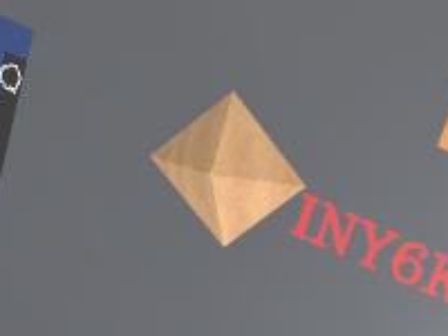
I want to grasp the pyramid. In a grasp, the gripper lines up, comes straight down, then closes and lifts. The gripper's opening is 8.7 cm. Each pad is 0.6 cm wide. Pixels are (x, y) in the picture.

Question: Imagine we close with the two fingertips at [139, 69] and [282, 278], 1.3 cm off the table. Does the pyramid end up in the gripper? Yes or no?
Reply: No
